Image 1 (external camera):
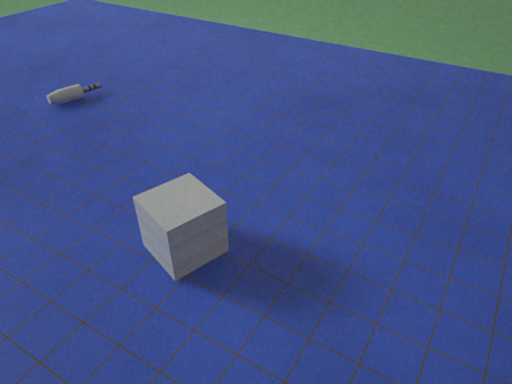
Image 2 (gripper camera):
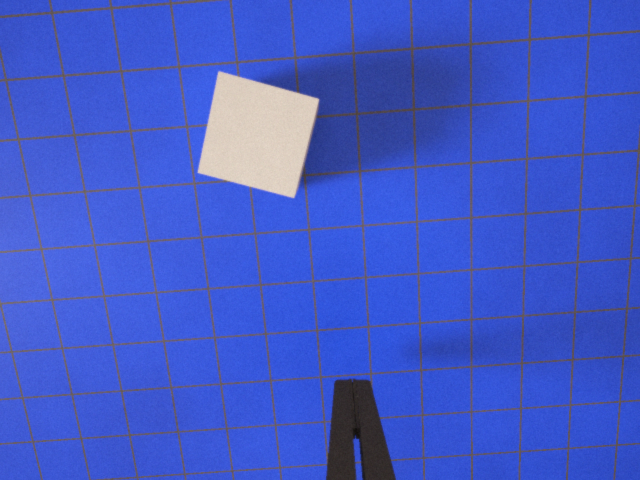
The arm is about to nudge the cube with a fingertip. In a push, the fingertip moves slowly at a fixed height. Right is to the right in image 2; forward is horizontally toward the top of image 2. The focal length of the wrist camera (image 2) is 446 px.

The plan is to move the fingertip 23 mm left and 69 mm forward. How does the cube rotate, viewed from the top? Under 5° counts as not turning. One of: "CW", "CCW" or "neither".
CCW

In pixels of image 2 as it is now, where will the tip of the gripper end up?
[269, 147]
